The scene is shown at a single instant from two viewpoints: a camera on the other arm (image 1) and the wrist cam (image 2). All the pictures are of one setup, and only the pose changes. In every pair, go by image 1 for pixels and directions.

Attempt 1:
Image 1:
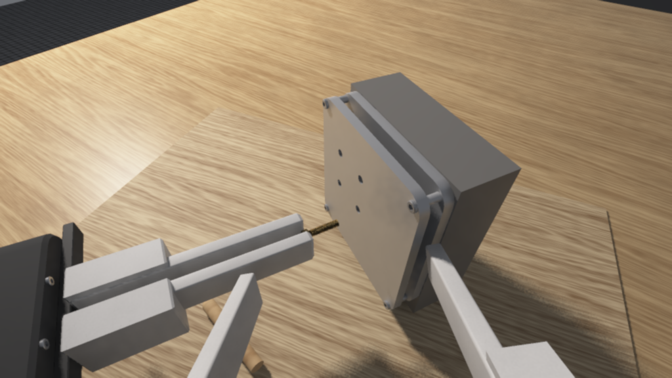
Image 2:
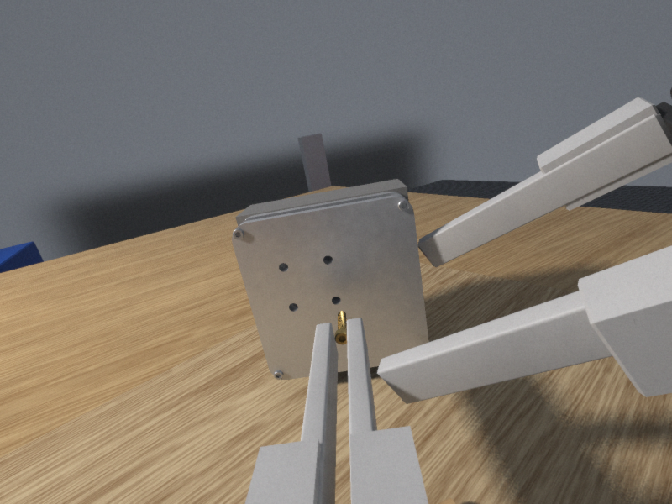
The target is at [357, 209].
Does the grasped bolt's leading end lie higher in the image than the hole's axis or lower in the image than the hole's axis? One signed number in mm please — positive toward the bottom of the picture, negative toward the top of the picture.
3.6
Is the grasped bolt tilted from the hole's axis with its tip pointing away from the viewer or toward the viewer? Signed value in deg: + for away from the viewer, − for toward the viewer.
-2
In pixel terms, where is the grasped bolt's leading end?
[337, 222]
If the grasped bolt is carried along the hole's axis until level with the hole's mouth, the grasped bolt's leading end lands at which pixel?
[360, 214]

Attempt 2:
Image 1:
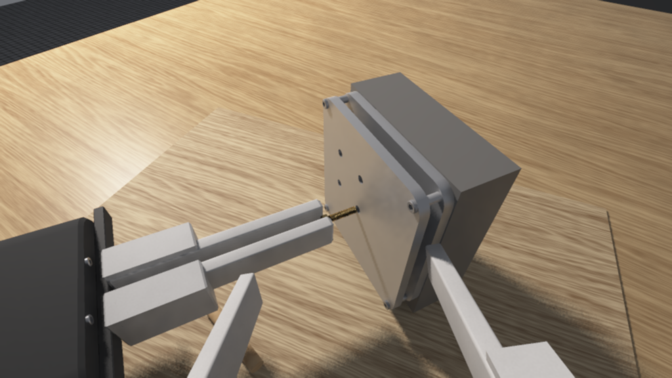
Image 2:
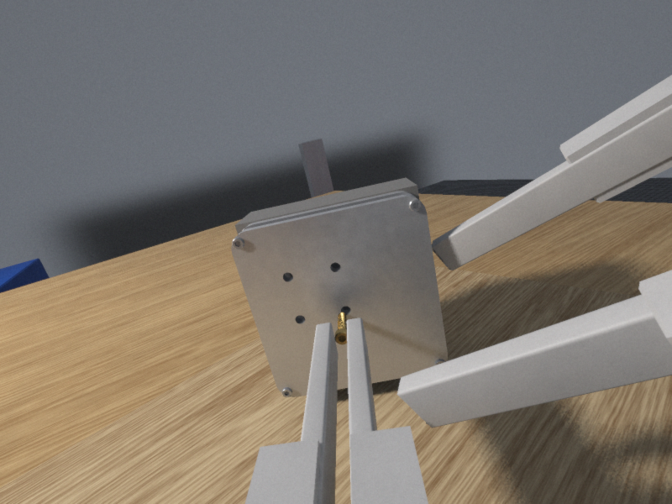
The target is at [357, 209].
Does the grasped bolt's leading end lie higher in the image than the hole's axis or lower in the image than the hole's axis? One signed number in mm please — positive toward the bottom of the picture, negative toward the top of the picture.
-0.5
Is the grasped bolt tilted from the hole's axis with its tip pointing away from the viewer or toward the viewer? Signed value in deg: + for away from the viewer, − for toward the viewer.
0
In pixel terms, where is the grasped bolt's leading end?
[355, 209]
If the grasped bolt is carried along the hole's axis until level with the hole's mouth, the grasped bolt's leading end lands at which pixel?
[355, 209]

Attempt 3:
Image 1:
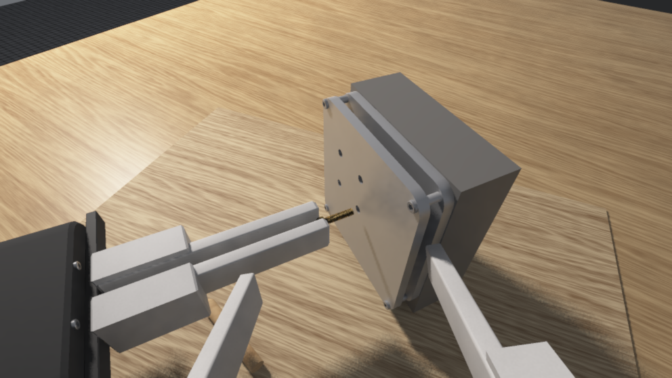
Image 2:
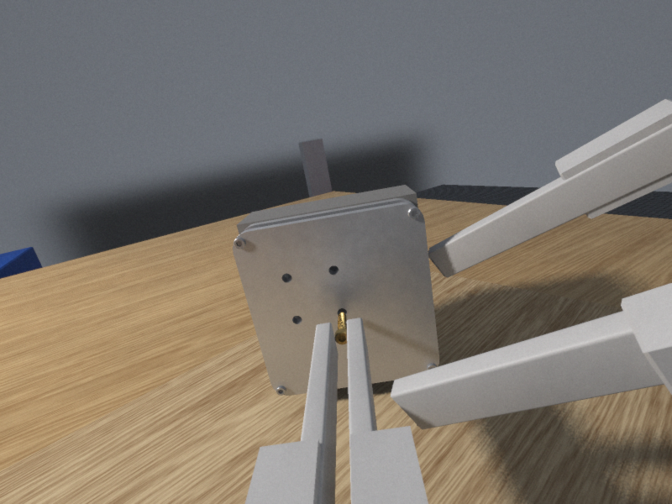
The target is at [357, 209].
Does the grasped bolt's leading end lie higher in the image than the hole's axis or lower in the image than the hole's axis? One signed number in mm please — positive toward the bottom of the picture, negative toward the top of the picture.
0.0
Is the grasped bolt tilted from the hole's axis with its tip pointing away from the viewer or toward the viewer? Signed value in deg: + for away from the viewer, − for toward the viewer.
0
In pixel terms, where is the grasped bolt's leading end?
[352, 211]
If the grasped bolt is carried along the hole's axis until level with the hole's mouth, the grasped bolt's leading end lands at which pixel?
[357, 209]

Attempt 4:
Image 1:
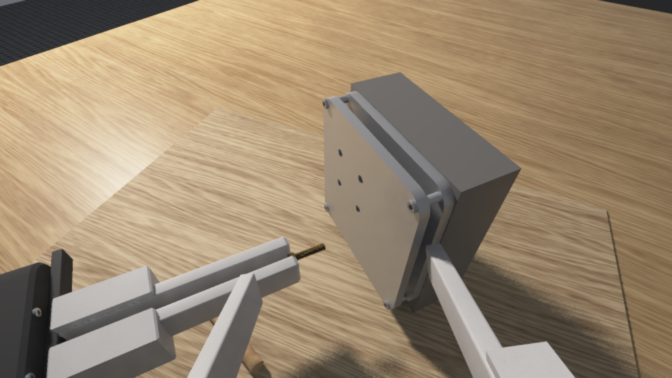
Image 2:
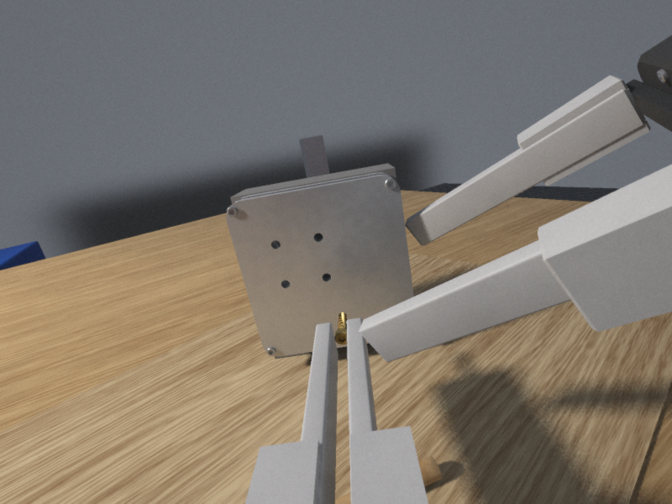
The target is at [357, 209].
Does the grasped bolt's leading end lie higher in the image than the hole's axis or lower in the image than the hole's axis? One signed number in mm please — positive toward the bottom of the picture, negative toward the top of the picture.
14.7
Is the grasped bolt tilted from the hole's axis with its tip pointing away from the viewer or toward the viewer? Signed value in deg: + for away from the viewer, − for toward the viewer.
0
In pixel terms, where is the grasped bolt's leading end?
[324, 246]
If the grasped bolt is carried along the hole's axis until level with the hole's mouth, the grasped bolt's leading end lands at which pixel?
[362, 231]

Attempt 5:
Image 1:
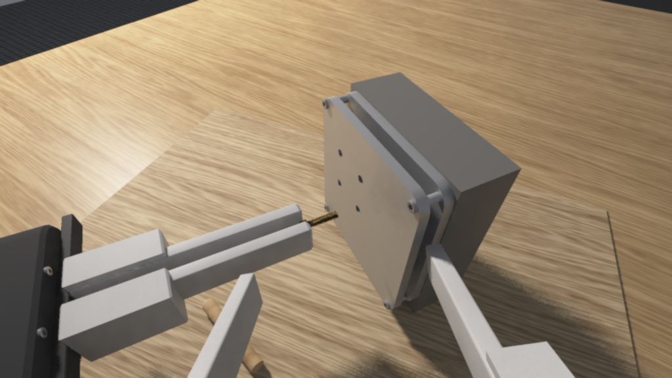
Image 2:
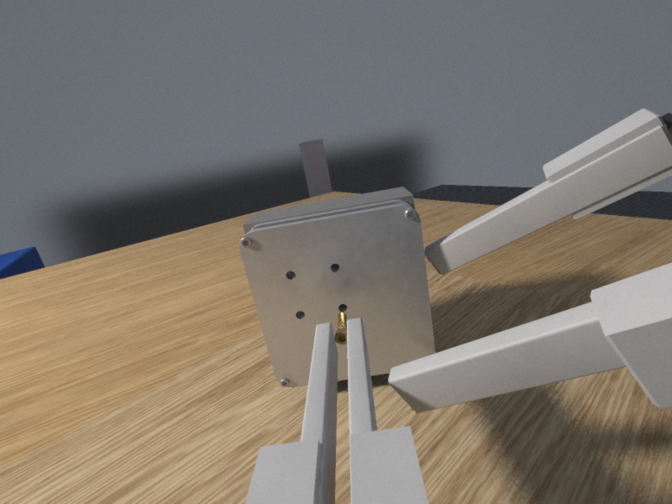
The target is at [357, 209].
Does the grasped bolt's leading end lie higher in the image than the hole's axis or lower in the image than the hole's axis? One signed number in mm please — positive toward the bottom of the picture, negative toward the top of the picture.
-1.7
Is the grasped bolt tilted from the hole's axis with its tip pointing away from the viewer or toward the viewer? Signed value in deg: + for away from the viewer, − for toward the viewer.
0
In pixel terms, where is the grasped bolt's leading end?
[336, 214]
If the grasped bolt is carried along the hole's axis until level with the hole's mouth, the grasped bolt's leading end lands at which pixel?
[358, 206]
